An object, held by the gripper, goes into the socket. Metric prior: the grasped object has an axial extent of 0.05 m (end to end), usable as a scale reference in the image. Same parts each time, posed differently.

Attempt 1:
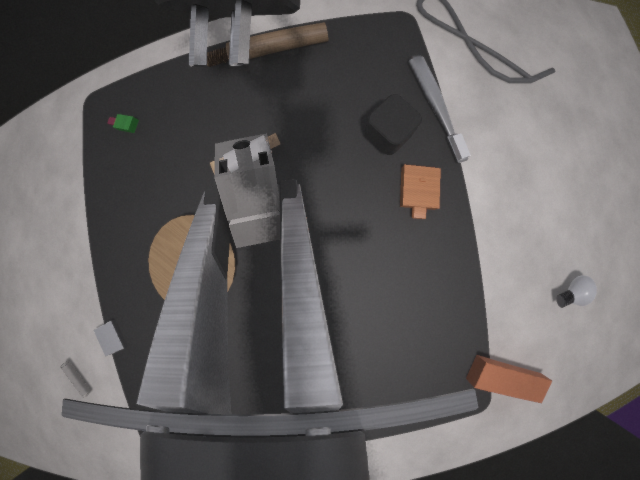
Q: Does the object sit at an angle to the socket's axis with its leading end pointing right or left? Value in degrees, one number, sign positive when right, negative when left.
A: -12

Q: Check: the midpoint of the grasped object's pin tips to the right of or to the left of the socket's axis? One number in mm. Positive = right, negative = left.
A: 1

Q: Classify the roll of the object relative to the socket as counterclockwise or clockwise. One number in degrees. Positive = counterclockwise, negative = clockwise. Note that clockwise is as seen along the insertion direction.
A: -26

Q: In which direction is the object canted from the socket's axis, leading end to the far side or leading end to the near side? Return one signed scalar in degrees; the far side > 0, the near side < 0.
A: -17

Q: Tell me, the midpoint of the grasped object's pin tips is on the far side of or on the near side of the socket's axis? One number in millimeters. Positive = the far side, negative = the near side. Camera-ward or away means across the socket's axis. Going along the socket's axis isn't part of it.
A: -2
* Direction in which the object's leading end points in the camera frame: [-0.07, 0.88, 0.46]
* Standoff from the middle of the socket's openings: 30 mm

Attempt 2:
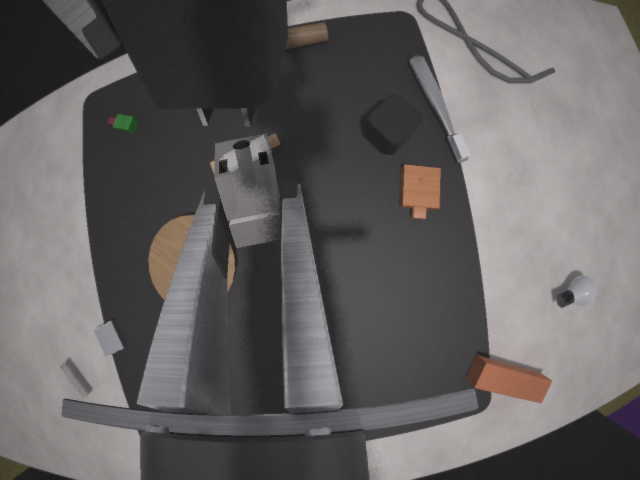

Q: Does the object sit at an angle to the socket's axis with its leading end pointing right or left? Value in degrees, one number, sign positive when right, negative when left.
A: 3

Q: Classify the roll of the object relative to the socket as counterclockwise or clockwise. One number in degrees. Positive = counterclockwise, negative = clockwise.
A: -18

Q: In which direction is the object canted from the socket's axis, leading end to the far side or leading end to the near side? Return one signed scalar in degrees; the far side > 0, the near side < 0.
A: 23

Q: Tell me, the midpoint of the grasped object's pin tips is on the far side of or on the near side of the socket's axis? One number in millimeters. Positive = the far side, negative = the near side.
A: 2
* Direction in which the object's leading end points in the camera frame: [-0.03, 0.33, 0.94]
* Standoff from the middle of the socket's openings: 16 mm

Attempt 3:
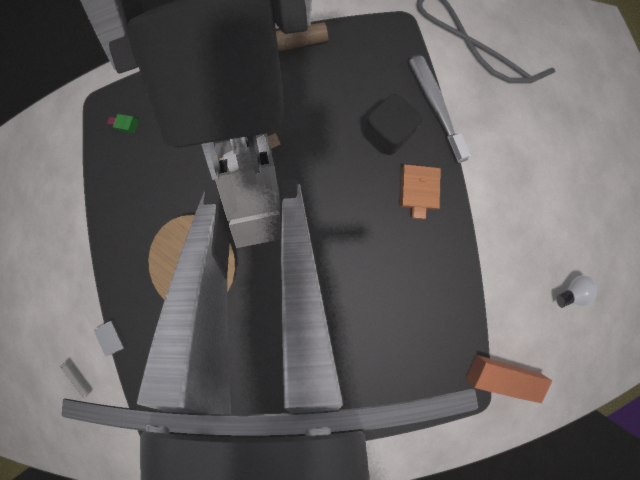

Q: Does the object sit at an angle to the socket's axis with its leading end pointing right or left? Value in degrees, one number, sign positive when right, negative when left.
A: 1

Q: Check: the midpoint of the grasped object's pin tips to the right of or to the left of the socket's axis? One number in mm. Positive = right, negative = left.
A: -2

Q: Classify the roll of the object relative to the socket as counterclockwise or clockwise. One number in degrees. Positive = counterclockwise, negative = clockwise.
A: -8

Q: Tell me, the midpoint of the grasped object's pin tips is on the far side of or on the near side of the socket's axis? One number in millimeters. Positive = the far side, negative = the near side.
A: -5
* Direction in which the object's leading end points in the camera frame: [0.06, 0.68, 0.73]
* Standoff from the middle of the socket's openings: 0 mm

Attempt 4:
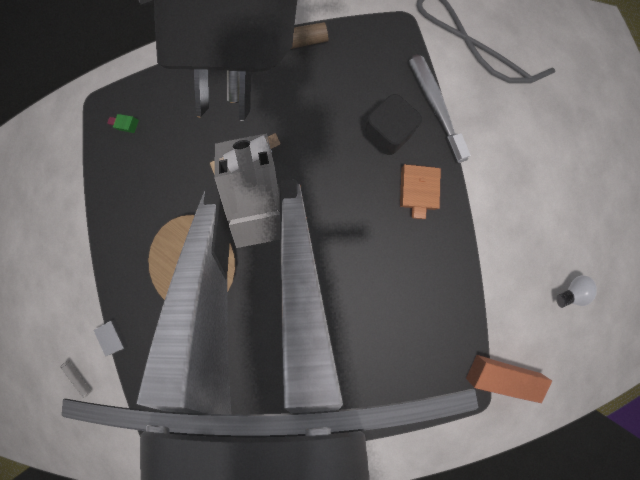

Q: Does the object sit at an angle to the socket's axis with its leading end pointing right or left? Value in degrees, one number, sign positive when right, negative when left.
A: -10

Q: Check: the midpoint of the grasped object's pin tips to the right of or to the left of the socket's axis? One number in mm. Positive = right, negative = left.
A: -1

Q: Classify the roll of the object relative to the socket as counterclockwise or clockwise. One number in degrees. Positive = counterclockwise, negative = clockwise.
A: -18

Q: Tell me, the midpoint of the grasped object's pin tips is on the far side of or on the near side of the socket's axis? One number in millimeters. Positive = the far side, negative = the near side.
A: 1
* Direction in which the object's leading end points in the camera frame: [-0.13, 0.70, 0.70]
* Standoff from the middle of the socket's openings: 16 mm

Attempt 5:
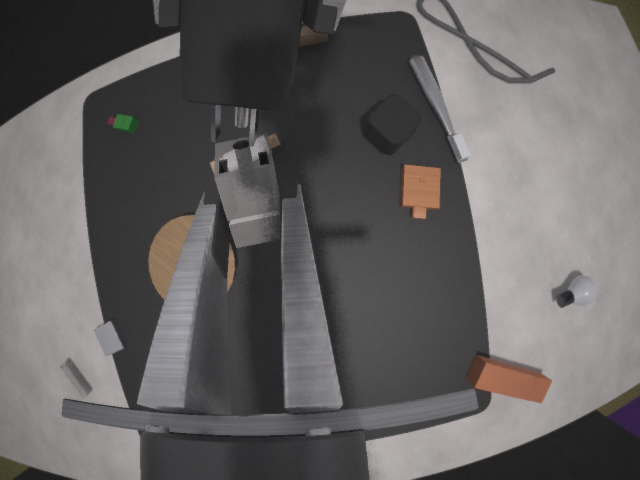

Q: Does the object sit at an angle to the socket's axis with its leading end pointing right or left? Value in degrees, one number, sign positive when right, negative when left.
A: -12

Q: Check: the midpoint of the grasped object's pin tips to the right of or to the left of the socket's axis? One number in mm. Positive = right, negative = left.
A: 0

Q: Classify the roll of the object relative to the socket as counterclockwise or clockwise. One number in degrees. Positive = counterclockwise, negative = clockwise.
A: -15

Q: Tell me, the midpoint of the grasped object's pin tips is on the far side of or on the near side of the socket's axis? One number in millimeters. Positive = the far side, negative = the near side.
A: 11
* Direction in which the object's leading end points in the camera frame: [-0.17, 0.69, 0.70]
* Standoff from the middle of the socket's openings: 2 mm
